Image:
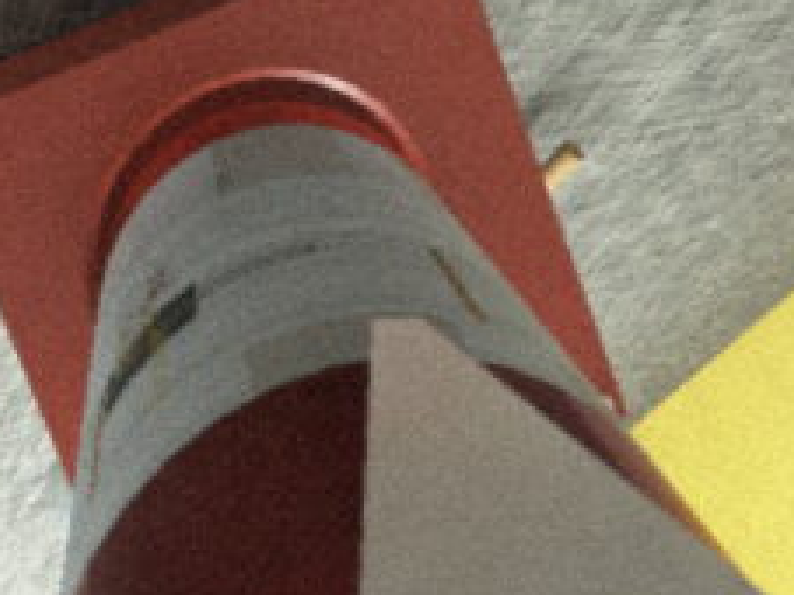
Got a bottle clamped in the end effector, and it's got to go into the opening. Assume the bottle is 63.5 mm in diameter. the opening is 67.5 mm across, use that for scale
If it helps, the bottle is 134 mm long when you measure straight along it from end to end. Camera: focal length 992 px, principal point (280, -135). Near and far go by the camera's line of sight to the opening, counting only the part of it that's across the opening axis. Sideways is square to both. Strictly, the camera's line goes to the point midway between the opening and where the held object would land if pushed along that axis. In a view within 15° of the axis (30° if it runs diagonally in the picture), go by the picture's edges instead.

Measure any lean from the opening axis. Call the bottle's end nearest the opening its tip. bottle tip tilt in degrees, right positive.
6
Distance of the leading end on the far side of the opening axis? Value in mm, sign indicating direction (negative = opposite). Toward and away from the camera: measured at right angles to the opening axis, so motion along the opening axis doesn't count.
0
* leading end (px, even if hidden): (276, 266)
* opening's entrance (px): (270, 250)
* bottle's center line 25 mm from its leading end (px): (293, 329)
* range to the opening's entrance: 20.9 cm
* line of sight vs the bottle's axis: 23°
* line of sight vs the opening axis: 24°
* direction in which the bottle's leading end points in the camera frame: [-0.12, -0.01, 0.99]
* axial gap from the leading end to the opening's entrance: 8 mm
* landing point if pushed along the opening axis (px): (266, 250)
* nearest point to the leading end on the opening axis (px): (279, 266)
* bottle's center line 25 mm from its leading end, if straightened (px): (310, 326)
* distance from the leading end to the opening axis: 1 mm
